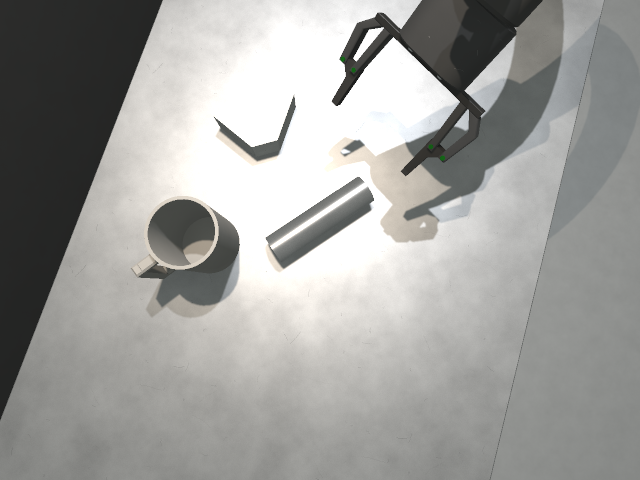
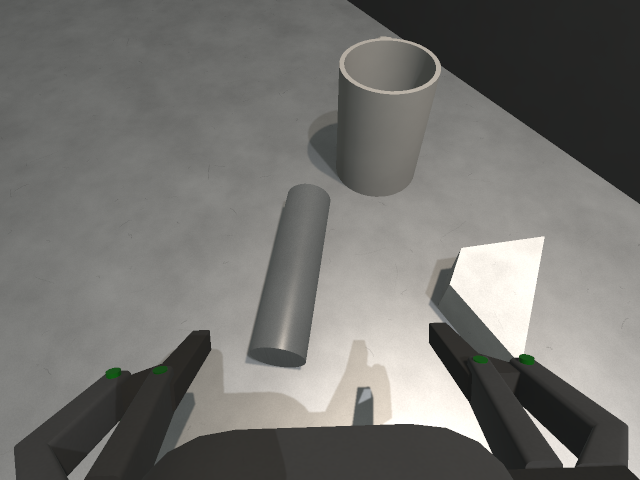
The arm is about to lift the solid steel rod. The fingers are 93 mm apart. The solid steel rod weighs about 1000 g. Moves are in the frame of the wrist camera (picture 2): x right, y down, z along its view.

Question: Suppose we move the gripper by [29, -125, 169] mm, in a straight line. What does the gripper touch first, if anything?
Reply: The mug

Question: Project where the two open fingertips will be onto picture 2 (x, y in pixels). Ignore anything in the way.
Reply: [299, 143] and [407, 140]

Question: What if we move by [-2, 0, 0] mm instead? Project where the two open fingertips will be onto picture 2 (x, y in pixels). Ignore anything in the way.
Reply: [206, 341] and [424, 334]

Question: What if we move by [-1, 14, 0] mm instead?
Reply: [207, 373] and [425, 366]
